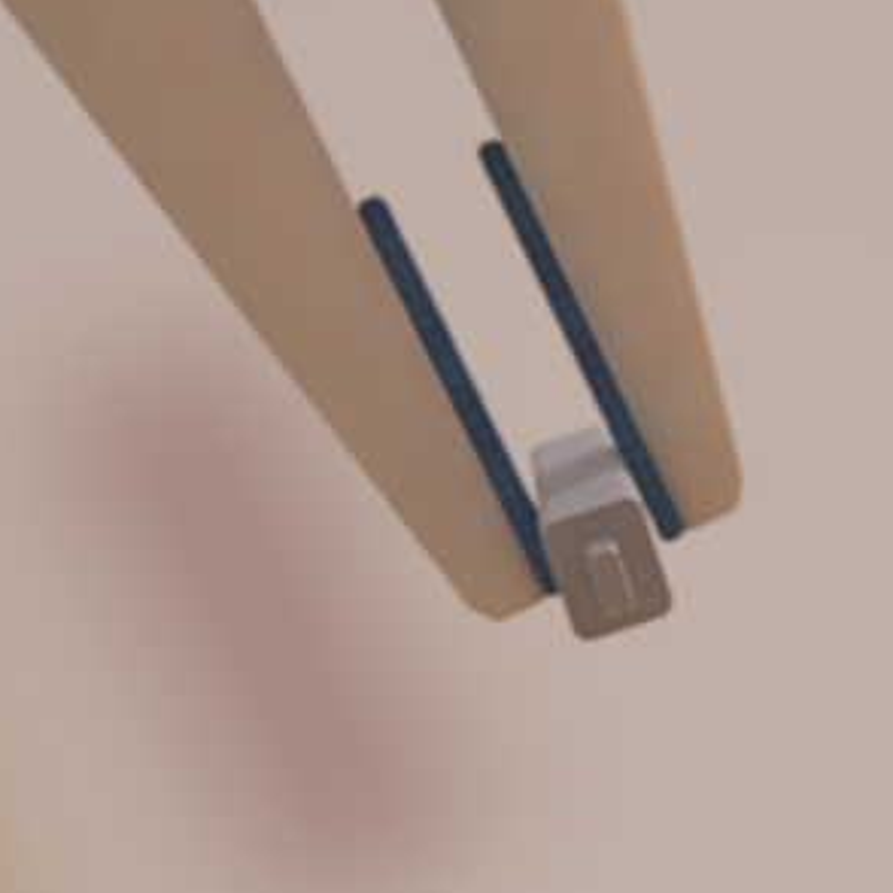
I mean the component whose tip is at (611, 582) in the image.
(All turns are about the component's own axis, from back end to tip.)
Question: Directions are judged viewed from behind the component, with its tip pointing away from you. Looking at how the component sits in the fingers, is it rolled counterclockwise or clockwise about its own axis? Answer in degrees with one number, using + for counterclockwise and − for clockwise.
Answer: 7
